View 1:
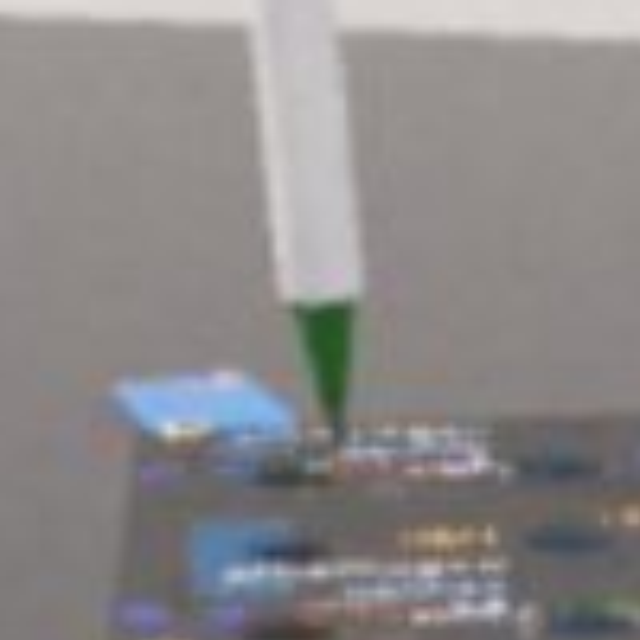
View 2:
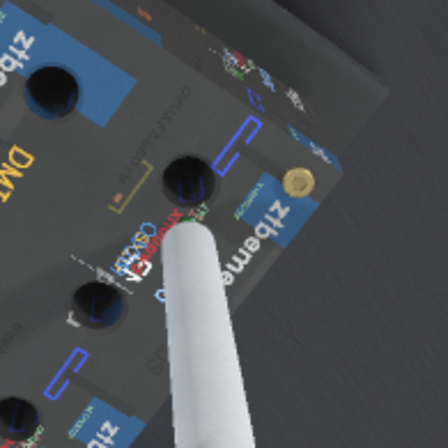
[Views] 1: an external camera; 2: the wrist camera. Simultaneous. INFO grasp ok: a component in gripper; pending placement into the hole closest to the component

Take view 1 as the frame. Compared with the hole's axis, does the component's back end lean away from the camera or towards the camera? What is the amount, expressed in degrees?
1° towards

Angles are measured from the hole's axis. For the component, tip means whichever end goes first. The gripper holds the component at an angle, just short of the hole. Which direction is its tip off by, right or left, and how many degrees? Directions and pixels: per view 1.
Right, 3 degrees

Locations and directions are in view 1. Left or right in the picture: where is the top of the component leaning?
Left

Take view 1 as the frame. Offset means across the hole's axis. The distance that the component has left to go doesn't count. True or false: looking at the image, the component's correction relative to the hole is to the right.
False

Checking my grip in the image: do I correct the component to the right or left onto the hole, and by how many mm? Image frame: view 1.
Left, 4.7 mm

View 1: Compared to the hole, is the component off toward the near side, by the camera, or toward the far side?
Toward the far side, 2.4 mm.

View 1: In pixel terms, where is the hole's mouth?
(293, 473)

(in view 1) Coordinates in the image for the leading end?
(338, 448)

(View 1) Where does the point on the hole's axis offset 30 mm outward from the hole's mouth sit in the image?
(277, 177)

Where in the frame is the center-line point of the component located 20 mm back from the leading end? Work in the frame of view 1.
(318, 254)

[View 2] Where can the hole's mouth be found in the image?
(188, 184)

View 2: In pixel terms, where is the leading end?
(184, 217)

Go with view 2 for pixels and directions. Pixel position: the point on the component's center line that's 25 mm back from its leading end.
(190, 265)

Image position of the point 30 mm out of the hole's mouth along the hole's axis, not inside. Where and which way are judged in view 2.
(194, 249)

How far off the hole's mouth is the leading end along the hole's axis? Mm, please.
1.8 mm

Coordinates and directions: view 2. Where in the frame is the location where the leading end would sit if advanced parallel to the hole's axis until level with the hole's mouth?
(184, 213)

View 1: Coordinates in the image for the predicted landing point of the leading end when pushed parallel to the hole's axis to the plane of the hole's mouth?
(339, 466)
